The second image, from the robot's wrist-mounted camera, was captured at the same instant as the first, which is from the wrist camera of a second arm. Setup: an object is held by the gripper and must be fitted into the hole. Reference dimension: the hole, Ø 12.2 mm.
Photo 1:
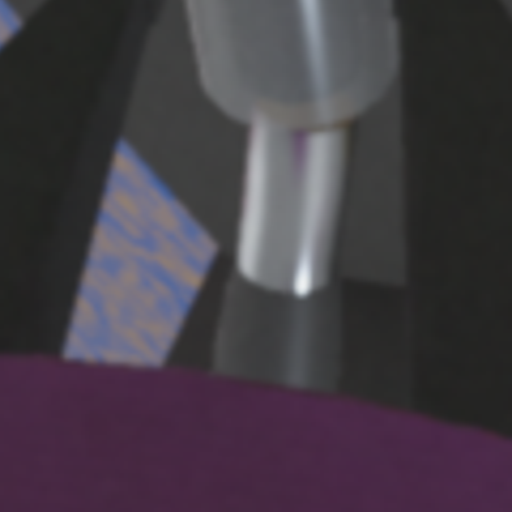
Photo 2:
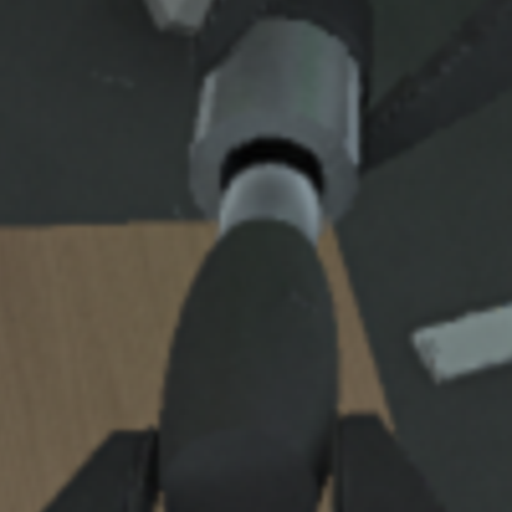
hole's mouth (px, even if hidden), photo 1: x=299, y=61
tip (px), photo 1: x=306, y=106
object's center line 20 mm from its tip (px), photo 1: x=287, y=266
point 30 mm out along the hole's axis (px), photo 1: x=325, y=257
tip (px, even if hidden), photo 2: x=270, y=209
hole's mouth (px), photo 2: x=272, y=179
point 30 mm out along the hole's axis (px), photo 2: x=251, y=356
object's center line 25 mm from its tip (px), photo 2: x=261, y=291
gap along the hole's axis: 6 mm
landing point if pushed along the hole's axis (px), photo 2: x=274, y=178
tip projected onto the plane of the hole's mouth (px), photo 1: x=300, y=62
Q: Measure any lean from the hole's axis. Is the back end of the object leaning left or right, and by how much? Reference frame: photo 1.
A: Left, 12.5°
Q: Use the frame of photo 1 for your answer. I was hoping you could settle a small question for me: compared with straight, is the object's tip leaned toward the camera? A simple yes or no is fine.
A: No
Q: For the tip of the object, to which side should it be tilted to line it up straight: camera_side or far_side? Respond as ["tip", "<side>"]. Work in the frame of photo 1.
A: ["tip", "camera_side"]
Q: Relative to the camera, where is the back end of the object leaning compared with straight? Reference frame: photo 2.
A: Toward the camera
